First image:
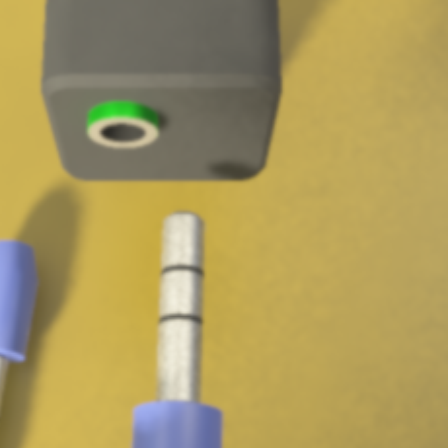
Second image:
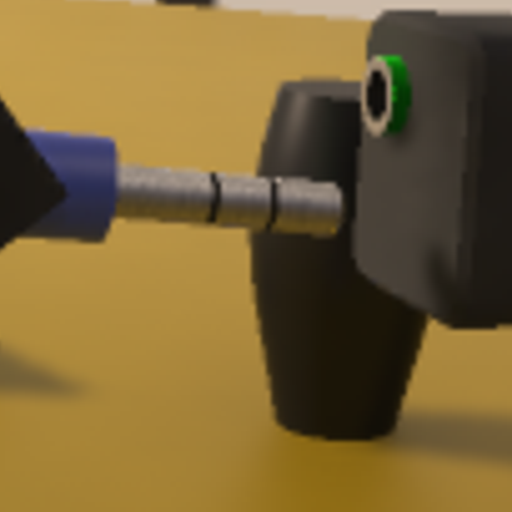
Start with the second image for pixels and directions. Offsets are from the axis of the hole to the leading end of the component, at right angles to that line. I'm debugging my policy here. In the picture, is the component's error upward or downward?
Downward
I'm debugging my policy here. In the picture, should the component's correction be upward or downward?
Upward
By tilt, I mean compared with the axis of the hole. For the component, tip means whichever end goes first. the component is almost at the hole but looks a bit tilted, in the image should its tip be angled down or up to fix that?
its tip should be angled up.
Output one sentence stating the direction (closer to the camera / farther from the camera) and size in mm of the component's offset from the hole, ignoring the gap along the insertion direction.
The component is 7 mm closer to the camera.
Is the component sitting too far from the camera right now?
No
